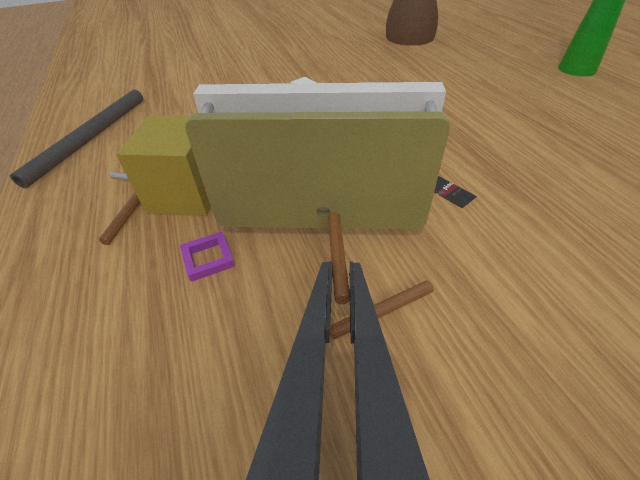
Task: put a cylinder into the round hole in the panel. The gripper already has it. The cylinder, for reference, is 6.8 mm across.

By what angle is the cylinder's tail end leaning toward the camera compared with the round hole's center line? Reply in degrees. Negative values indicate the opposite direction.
6

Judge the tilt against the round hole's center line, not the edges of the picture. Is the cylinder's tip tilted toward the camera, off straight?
No.

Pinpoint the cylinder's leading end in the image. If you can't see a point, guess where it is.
(333, 216)

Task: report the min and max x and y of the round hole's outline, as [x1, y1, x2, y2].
[316, 206, 330, 217]

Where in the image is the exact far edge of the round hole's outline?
(323, 217)

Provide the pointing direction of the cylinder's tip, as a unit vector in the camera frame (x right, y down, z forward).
[-0.03, -0.66, 0.75]

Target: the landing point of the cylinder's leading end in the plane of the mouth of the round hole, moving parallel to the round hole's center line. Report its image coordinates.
(334, 210)

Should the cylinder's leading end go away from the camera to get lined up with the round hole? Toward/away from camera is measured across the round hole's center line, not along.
Yes

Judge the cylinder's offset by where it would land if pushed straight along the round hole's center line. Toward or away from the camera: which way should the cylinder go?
Away from the camera

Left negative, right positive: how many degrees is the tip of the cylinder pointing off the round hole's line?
-5°

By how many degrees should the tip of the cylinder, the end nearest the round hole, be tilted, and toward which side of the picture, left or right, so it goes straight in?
5° to the right

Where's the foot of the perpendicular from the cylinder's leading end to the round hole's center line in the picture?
(322, 218)

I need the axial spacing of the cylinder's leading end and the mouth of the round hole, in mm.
5.6 mm

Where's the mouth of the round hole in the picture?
(323, 212)

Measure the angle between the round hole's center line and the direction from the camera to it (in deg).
42°
